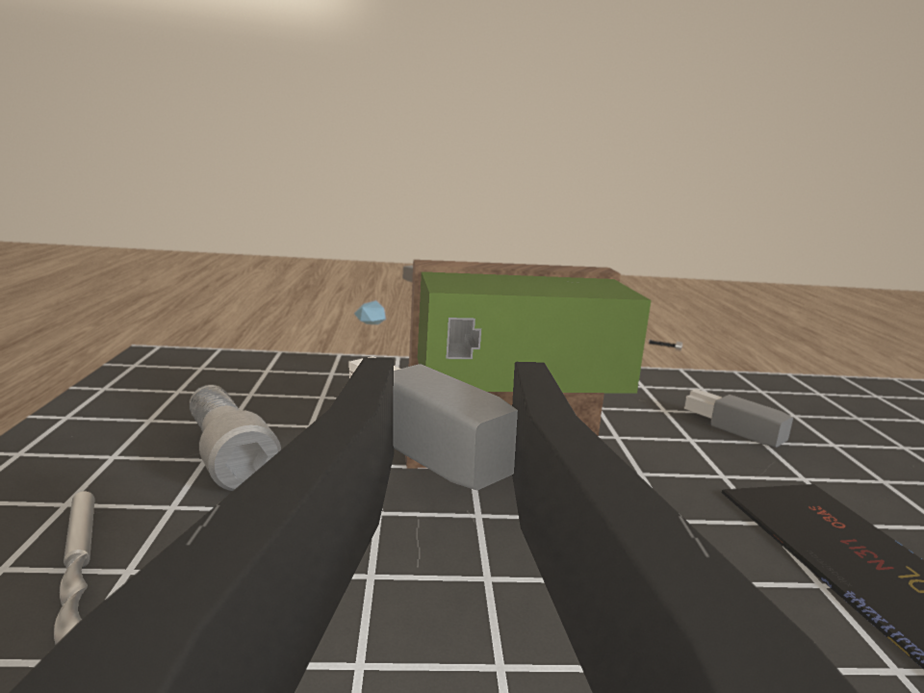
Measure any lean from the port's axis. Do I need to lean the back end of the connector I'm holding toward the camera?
Yes.
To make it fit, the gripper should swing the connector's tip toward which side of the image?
Right
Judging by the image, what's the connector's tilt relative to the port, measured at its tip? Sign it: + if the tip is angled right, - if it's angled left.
-34°
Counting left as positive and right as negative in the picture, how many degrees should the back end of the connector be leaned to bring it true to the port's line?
34°
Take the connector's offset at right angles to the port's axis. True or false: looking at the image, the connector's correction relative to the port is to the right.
True
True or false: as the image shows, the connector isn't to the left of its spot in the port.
False
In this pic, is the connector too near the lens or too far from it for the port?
Too near
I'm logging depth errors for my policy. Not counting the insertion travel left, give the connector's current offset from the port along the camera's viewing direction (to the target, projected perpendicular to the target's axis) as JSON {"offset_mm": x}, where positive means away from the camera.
{"offset_mm": -9.7}
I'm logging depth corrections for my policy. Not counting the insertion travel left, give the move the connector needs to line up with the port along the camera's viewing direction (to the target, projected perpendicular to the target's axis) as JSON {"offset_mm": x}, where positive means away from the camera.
{"offset_mm": 9.7}
